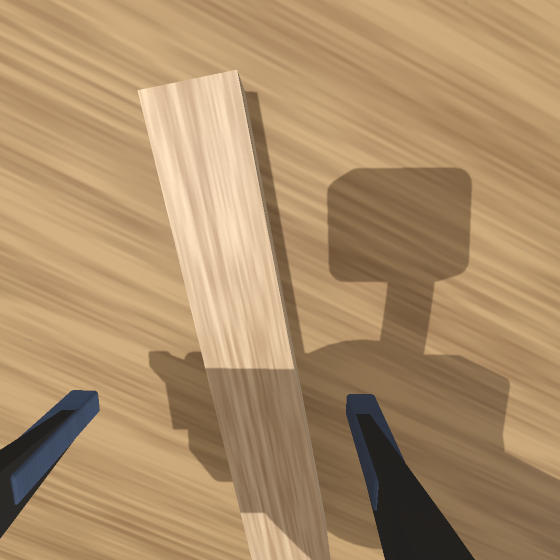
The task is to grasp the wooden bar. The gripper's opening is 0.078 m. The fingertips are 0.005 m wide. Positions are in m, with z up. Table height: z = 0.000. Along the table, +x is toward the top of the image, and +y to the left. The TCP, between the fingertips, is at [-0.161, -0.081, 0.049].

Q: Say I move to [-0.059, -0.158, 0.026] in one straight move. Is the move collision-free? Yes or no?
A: Yes
